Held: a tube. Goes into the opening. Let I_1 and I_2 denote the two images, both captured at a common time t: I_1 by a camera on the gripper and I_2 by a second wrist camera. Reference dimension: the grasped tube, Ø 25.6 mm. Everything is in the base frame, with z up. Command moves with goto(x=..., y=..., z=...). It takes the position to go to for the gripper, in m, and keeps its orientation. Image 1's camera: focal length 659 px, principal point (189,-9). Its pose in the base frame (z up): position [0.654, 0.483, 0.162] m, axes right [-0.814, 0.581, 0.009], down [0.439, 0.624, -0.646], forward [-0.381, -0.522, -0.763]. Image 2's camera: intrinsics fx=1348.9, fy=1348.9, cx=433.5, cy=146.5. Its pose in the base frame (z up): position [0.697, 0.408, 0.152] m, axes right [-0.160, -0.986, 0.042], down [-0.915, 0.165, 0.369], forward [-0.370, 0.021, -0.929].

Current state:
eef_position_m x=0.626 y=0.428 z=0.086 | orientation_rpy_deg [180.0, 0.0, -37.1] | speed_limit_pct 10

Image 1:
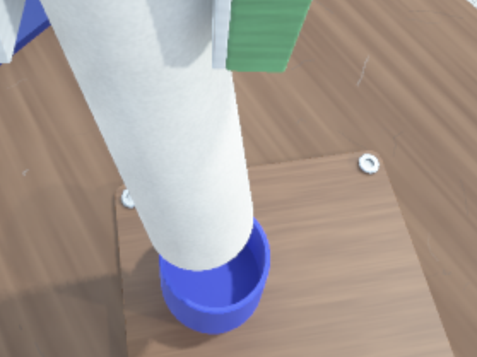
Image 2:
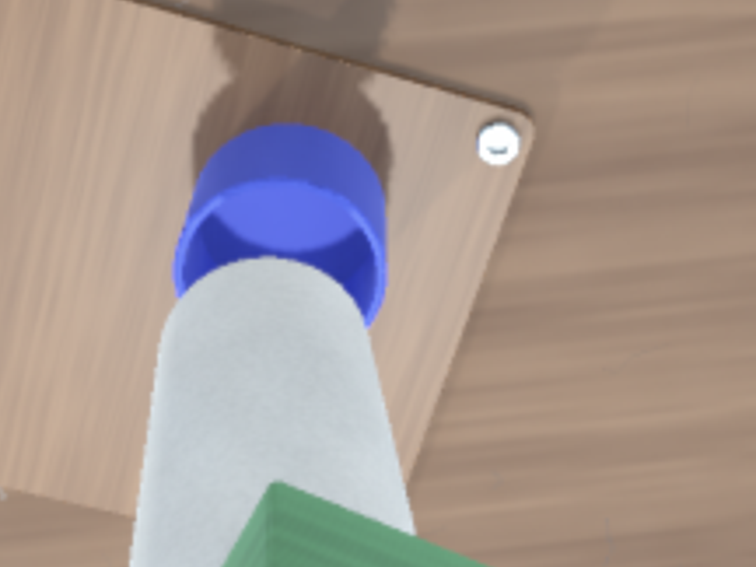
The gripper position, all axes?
x=0.626 y=0.428 z=0.086
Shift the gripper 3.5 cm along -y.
goto(x=0.626, y=0.393, z=0.086)
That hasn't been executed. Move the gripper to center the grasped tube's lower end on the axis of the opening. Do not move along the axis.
goto(x=0.621, y=0.429, z=0.086)
